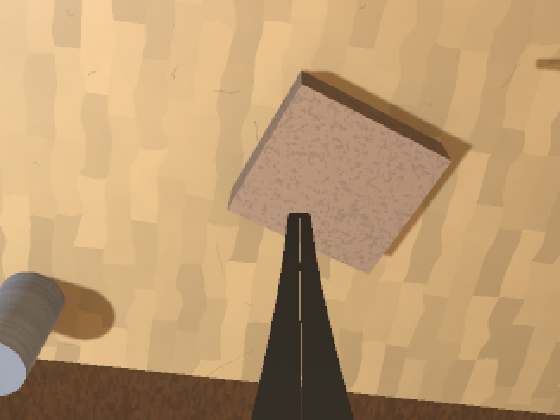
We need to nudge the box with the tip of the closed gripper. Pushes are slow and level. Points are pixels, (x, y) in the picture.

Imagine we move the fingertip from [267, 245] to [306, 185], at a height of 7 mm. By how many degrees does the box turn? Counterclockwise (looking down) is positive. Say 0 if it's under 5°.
-8
